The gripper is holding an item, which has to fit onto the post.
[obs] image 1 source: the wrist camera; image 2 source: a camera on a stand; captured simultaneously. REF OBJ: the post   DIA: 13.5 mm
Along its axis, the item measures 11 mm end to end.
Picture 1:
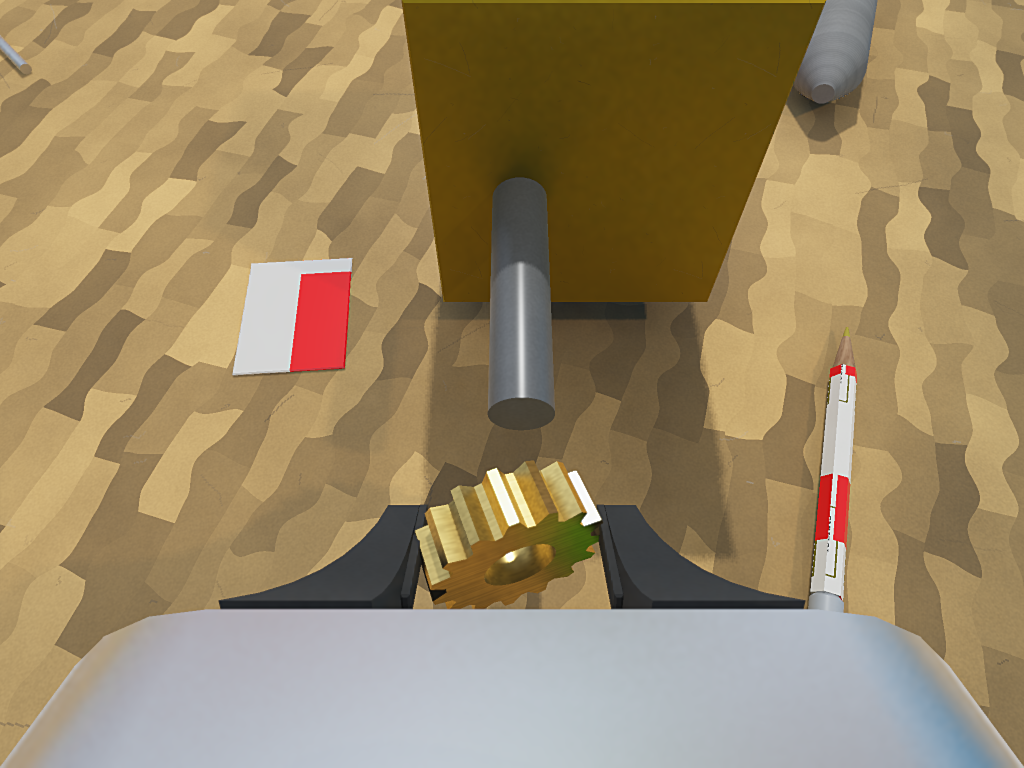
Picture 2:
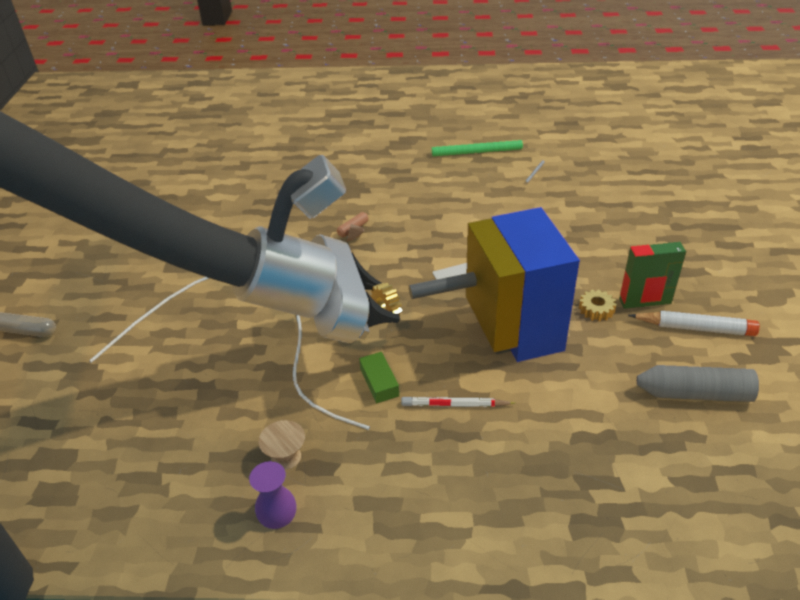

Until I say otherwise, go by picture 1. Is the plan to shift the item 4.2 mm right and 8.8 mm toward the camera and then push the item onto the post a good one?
No. Swing the item's rear end 21 deg left and 8 deg away from the camera, pivoting on its leading end. Then make that move, and guide it straight on.
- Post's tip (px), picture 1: (521, 414)
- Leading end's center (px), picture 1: (500, 515)
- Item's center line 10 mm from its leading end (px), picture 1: (518, 559)
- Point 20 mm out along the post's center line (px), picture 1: (522, 509)
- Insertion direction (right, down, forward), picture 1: [0.00, -0.85, 0.53]
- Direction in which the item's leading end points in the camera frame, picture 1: [-0.35, -0.72, 0.59]
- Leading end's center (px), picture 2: (390, 300)
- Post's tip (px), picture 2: (410, 292)
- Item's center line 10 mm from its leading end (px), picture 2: (381, 303)
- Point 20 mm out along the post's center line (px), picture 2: (389, 296)
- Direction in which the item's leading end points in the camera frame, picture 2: [0.81, -0.32, 0.49]
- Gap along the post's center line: 17.8 mm
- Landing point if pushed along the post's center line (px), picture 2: (409, 296)
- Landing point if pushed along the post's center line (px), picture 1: (500, 434)
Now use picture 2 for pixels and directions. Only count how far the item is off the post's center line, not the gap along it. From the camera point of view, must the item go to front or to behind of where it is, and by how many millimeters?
To front, 9.1 mm
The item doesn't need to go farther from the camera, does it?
No, it doesn't.
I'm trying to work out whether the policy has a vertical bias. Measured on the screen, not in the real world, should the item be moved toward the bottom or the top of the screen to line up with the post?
Top
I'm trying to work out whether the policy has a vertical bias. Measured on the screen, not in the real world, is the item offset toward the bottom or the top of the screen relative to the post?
Bottom
